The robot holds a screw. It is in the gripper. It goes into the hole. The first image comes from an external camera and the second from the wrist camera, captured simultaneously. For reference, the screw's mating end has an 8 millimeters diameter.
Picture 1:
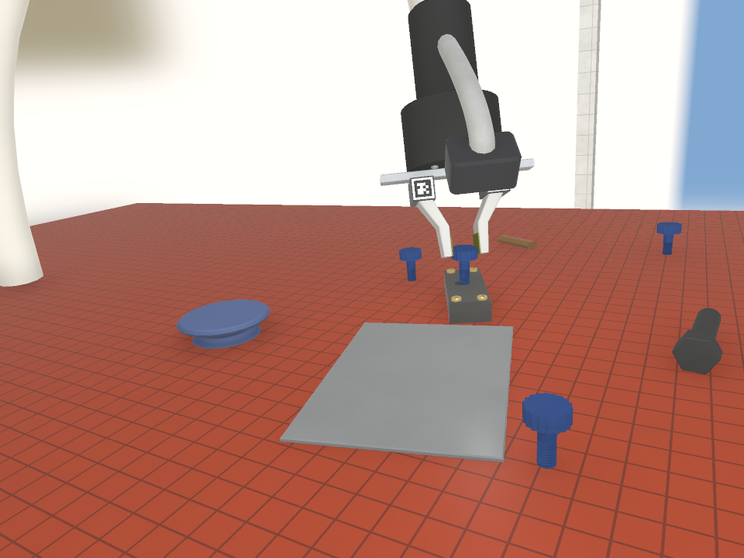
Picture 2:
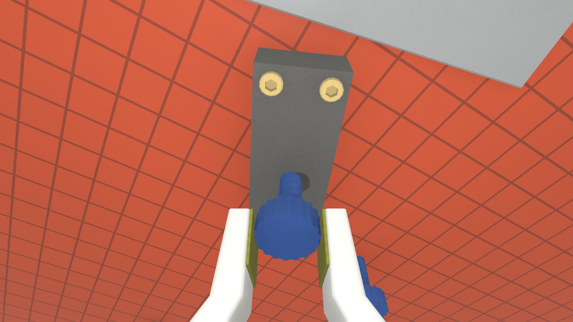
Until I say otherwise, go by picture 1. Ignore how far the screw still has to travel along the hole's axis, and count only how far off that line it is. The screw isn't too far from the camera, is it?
No, it isn't.
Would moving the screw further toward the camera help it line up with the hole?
No
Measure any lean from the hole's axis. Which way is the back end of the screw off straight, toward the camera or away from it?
Toward the camera, by 2°.
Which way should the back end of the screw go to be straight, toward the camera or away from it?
Away from the camera, by 2°.
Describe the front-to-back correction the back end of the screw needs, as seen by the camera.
Leaning away from the camera
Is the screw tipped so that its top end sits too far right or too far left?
right
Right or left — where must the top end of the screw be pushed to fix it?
It must be pushed to the left.
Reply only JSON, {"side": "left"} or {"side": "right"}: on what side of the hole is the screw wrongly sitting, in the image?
{"side": "right"}
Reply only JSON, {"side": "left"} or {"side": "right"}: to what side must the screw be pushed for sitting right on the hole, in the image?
{"side": "left"}
